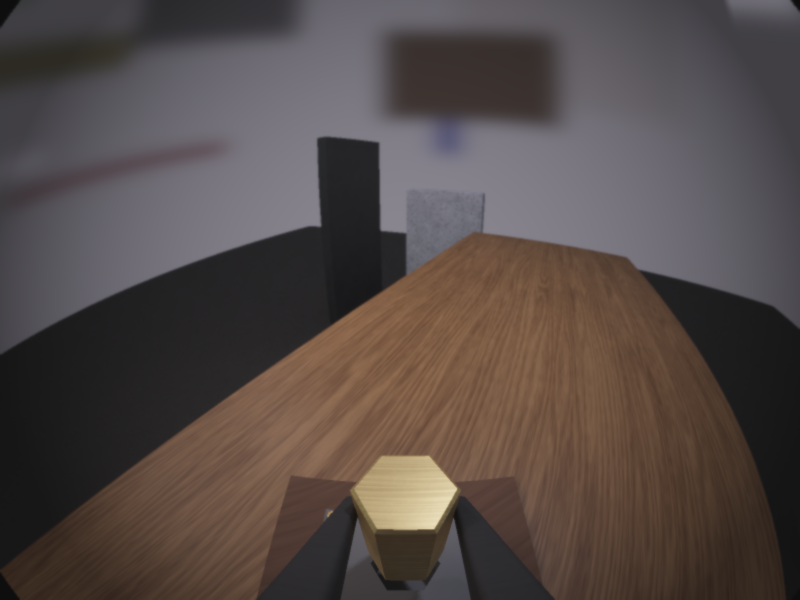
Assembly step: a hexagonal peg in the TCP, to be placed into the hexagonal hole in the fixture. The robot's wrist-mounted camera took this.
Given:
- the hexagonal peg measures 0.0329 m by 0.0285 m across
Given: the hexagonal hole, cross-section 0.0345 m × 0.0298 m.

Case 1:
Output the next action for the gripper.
It's lined up and straight, so push it straight in.

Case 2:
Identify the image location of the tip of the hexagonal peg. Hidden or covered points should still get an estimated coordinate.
(405, 552)

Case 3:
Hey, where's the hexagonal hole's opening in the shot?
(405, 564)

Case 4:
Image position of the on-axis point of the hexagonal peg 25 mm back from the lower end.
(405, 533)

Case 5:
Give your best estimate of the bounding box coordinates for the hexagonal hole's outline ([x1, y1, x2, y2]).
[372, 539, 438, 590]

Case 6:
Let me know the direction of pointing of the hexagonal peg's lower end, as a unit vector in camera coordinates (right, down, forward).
[0.00, 0.91, 0.41]

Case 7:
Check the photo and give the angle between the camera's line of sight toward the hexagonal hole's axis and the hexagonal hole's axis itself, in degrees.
16

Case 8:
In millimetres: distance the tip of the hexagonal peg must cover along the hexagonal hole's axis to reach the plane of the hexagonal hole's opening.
21.2 mm

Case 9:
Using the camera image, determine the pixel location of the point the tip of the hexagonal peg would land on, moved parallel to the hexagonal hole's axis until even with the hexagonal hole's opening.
(405, 564)
